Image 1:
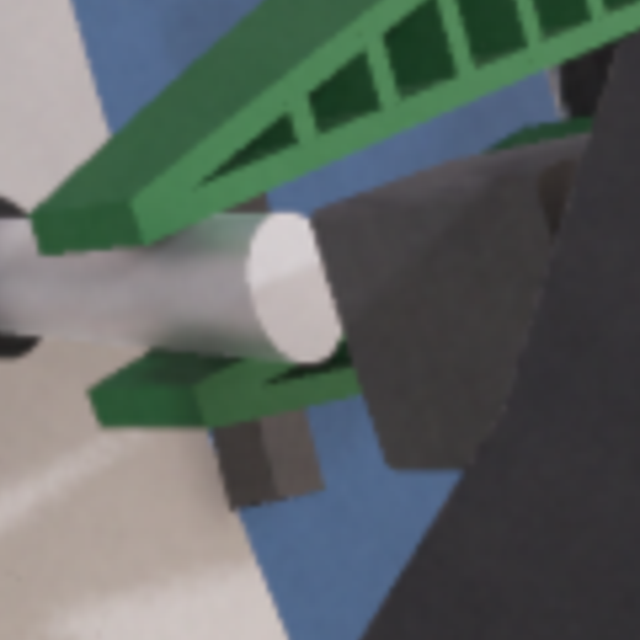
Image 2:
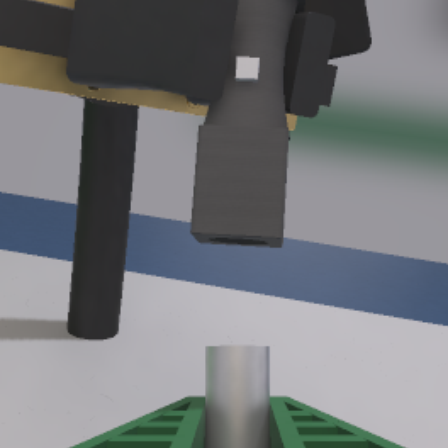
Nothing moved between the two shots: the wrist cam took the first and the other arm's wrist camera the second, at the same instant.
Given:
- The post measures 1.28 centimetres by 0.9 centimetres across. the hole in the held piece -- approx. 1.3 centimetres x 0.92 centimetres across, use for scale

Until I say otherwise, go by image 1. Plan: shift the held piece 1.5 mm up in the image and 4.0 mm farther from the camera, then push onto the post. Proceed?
Not yet. Tilt the held piece's tail end 5 deg down in the image, pivoting on its leading end. Turn it 3 deg counterclockwise, as seen from its tail end. Then make that move, and slide it straight on.
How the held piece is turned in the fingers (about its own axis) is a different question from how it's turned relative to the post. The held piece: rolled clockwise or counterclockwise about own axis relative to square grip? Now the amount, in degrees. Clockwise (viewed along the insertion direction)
clockwise, 30 deg
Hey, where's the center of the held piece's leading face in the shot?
(422, 311)
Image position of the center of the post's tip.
(297, 288)
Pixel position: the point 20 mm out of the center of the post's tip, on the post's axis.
(446, 291)
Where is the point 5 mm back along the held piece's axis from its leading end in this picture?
(468, 307)
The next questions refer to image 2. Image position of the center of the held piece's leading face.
(238, 241)
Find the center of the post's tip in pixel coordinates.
(237, 346)
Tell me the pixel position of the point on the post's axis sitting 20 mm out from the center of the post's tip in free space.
(237, 248)
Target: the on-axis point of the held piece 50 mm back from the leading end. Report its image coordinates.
(252, 20)
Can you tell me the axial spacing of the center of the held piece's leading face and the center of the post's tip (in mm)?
22.3 mm
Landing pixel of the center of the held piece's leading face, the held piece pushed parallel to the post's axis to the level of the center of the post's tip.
(238, 347)
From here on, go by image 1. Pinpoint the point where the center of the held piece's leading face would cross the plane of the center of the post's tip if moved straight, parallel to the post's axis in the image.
(256, 305)
